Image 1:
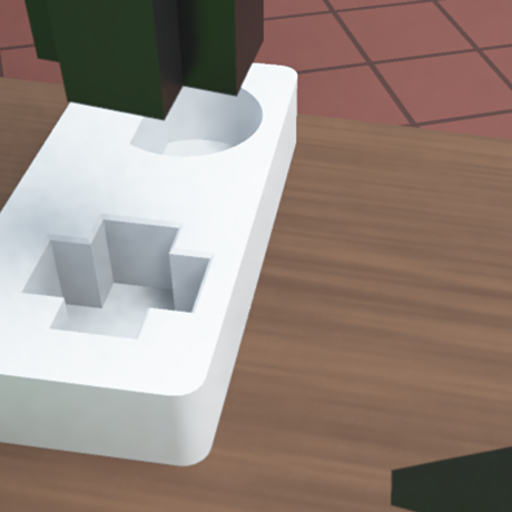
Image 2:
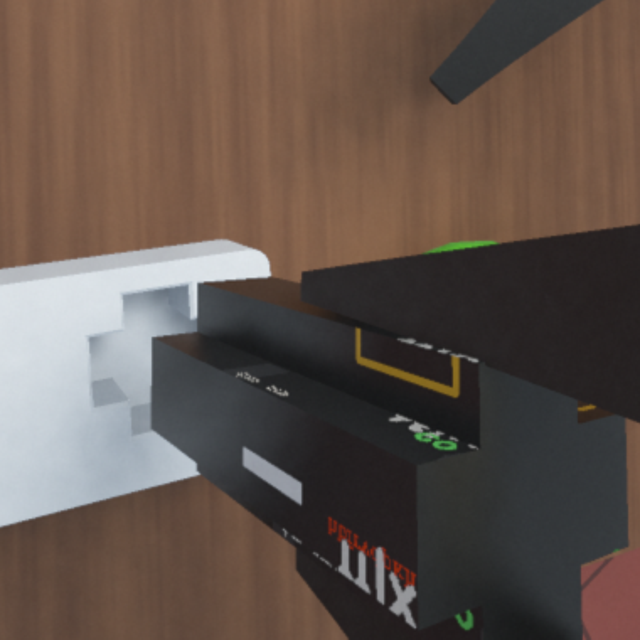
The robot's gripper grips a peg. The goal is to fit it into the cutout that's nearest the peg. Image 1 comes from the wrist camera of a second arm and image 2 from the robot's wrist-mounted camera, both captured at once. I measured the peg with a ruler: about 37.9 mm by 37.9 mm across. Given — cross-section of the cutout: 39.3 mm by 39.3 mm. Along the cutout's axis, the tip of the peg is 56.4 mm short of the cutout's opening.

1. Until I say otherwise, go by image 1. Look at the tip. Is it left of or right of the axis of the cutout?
right
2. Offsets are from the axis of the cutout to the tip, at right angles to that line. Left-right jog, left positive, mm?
12.9 mm
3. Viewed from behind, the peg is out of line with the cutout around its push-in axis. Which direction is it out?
Clockwise
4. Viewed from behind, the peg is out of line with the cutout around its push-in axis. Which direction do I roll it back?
Counterclockwise
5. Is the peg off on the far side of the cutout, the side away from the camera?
No
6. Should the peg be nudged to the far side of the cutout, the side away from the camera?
Yes
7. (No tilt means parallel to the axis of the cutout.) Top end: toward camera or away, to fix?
away
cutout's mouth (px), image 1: (117, 271)
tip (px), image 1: (152, 49)
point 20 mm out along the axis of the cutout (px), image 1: (106, 201)
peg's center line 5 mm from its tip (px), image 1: (150, 25)
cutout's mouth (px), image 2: (161, 360)
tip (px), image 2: (234, 370)
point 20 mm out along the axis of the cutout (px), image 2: (184, 381)
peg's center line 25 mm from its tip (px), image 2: (303, 402)
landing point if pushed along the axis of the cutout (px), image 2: (157, 311)
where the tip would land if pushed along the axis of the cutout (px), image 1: (175, 277)
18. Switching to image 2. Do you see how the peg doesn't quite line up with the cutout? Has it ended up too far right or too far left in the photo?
It's ended up too far left.
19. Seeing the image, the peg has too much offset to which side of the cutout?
The left
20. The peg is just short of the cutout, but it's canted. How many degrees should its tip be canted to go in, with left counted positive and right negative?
-7°
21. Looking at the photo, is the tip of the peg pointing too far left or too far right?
It's pointing too far left.
